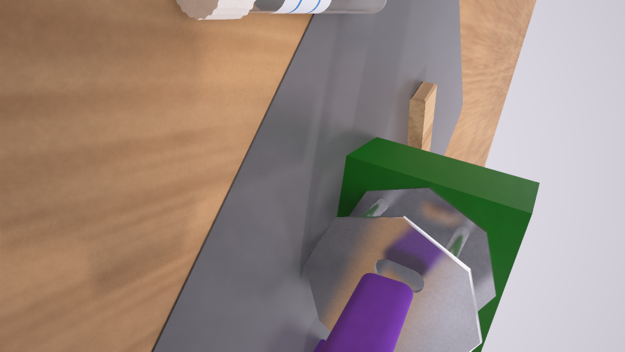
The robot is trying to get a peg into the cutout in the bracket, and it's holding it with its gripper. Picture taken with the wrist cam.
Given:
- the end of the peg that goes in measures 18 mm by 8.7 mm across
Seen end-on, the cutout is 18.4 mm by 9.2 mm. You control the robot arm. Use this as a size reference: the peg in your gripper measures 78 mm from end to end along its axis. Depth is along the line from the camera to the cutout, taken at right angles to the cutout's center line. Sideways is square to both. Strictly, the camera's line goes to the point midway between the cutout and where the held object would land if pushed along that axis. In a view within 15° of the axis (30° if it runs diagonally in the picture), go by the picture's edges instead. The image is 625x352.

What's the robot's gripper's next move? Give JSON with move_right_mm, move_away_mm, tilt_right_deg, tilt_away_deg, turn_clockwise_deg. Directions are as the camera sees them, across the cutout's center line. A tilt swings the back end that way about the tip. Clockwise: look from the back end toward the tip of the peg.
{"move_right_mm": 0.9, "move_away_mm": -0.4, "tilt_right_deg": -6, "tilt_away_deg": 1, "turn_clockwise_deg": 2}
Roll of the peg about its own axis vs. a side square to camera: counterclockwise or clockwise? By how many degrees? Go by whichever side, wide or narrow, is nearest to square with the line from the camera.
11.7° counterclockwise
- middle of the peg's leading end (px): (386, 288)
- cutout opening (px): (398, 275)
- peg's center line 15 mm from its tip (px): (373, 317)
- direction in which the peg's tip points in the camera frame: [0.41, -0.36, 0.84]
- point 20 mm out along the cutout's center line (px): (376, 307)
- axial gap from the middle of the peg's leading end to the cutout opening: 9.2 mm
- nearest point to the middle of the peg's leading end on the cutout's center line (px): (389, 289)
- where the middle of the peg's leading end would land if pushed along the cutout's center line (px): (395, 274)
